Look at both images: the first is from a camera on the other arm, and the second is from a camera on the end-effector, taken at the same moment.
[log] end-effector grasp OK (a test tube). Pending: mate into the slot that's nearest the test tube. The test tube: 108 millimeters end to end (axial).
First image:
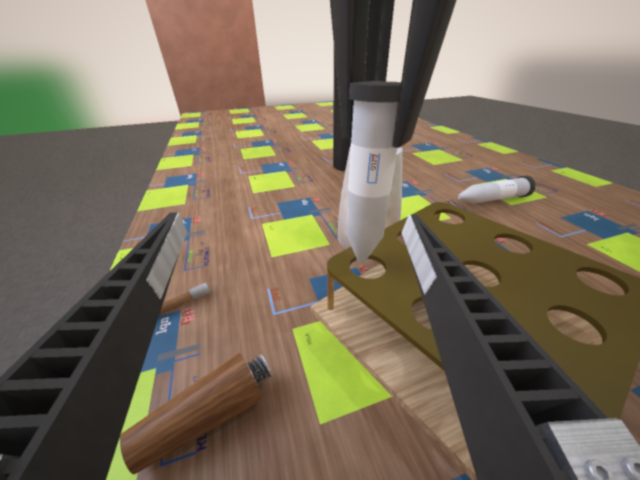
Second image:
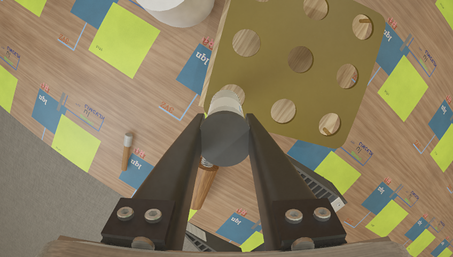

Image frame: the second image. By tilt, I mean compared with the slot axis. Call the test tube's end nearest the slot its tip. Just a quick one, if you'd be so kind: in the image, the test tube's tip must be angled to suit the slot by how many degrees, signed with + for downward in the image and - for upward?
-2.3°
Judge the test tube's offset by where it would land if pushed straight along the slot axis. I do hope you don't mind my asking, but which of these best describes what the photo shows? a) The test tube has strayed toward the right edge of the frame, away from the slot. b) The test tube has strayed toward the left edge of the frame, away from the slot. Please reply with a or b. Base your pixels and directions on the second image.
b
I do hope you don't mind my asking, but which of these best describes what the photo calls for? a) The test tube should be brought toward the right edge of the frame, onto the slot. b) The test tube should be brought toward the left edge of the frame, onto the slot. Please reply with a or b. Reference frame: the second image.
a
